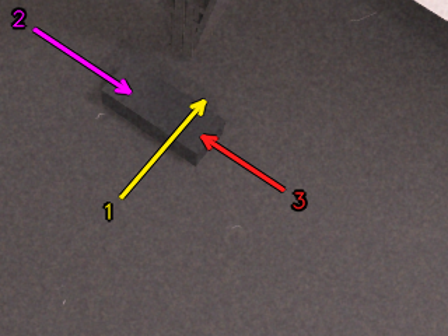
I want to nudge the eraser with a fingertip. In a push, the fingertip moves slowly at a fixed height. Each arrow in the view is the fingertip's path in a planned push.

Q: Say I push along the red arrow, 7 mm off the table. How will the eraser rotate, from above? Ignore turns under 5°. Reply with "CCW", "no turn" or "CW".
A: no turn

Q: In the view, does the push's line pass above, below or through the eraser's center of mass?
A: Through it

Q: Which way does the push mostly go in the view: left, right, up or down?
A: left

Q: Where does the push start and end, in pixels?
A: From [282, 189] to [203, 137]
